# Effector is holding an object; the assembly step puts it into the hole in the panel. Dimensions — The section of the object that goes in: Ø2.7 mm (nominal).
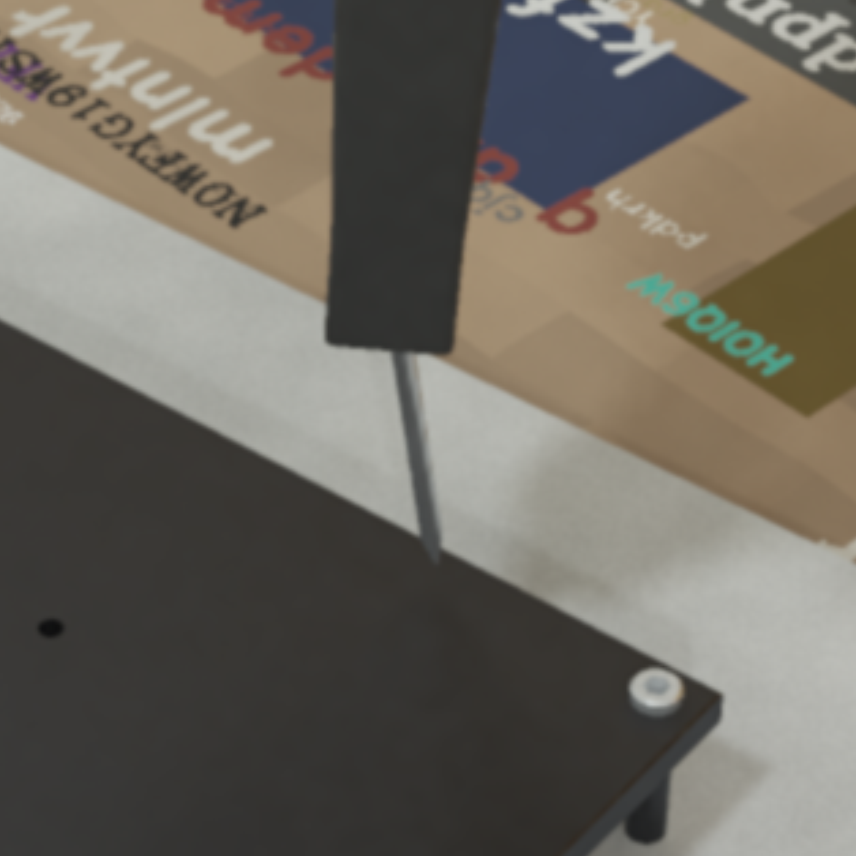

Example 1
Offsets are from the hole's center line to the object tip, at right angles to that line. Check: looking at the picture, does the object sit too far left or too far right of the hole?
Too far right
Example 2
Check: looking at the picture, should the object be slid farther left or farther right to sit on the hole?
Farther left
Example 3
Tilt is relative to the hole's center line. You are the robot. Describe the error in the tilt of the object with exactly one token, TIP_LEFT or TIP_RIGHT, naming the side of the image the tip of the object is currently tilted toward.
TIP_RIGHT
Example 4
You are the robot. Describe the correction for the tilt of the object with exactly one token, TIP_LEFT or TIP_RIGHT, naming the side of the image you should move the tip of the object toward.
TIP_LEFT
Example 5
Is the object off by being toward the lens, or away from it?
Away from the lens, 6.7 mm.
